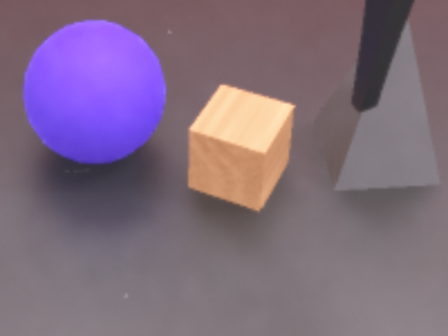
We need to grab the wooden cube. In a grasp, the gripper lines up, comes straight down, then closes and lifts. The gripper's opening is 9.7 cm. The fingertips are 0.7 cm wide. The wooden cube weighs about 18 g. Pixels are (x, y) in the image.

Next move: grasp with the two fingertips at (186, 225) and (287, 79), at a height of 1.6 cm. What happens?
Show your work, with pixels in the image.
Way in: clear.
The fingers overlap it by 1.5 cm from their tips.
Width at the pads: 3.0 cm
Once gripped, the pads press on it head-on.
Weight: about 18 g
Center of mass: (240, 146), 0.1 cm horizontally from the middle of where it's gripped
The pads can hold that.
Answer: It's held firmly, and lifts cleanly.
